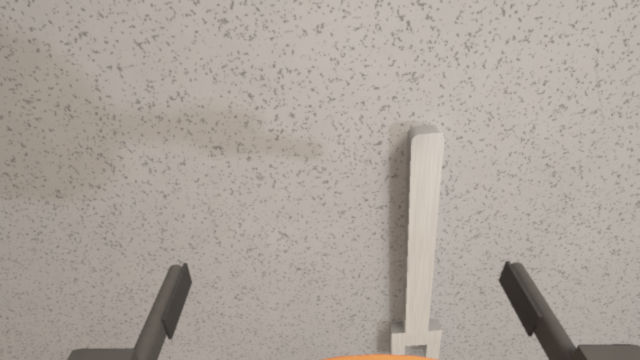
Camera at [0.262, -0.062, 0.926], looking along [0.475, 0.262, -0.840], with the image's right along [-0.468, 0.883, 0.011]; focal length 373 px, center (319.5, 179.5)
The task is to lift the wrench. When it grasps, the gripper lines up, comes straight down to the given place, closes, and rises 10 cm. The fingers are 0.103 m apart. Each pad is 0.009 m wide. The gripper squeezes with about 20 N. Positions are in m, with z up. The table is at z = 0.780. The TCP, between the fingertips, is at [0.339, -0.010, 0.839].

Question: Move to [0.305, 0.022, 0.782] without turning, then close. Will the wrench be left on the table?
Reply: No

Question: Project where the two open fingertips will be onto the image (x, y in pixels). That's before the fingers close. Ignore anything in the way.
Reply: [323, 149] and [557, 149]

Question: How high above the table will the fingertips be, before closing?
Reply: 0.002 m
